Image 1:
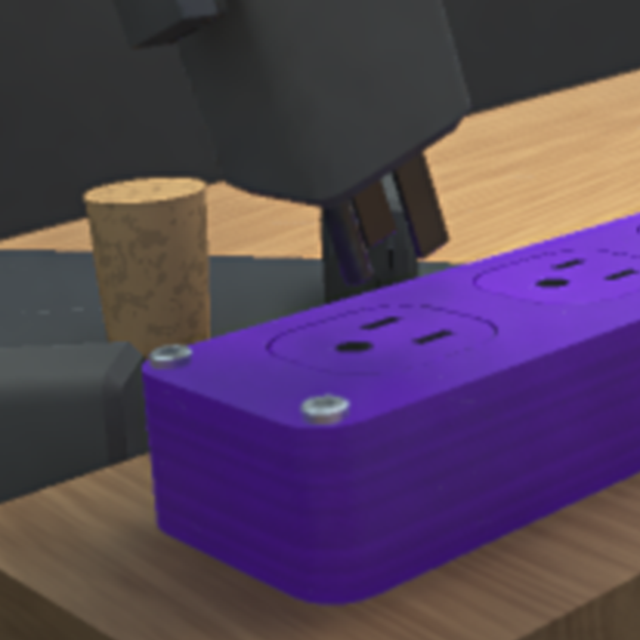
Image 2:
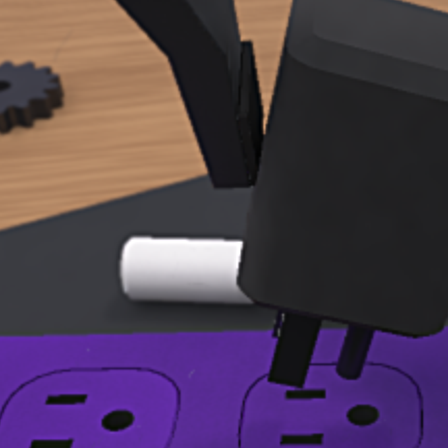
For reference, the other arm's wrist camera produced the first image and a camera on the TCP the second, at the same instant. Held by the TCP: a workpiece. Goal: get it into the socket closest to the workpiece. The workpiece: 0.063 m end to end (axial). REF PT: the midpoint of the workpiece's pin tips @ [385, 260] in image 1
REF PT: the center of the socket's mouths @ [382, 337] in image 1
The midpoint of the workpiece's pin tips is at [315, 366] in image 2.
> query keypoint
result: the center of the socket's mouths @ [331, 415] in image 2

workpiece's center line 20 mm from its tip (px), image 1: [349, 149]
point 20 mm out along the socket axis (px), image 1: [374, 215]
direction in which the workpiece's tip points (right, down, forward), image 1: [0.26, 0.90, 0.36]
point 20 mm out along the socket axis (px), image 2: [324, 329]
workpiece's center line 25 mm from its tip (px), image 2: [348, 251]
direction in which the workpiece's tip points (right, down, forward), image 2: [-0.26, 0.72, 0.64]
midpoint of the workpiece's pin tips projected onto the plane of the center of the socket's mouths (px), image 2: [320, 417]
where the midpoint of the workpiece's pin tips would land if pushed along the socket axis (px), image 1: [390, 334]

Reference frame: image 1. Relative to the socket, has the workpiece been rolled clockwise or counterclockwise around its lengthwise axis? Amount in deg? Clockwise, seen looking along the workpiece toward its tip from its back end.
1° counterclockwise

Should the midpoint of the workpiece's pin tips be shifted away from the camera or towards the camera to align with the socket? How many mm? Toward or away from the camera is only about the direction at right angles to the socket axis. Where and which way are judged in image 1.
2 mm towards

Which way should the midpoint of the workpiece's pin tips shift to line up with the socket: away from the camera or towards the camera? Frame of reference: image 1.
towards

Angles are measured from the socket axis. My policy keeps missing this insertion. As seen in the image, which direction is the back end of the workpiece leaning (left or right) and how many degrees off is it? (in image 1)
Left, 12 degrees

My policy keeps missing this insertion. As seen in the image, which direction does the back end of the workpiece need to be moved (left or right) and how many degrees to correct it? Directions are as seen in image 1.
Right, 12 degrees

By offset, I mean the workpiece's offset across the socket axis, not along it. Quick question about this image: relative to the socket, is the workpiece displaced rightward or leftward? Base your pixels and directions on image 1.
It's displaced rightward.

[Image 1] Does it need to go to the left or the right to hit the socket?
left

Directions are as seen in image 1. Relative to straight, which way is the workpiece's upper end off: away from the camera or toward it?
Its upper end is off toward the camera.
